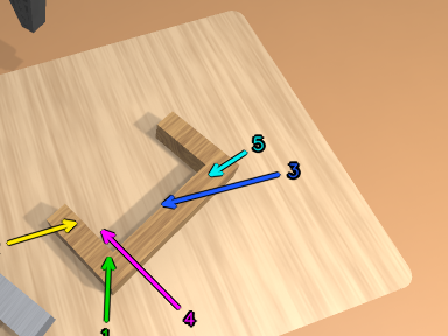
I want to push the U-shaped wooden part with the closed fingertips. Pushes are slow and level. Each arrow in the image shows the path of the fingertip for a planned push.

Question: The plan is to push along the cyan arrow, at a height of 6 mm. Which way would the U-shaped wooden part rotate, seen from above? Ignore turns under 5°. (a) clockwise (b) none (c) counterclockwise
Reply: b
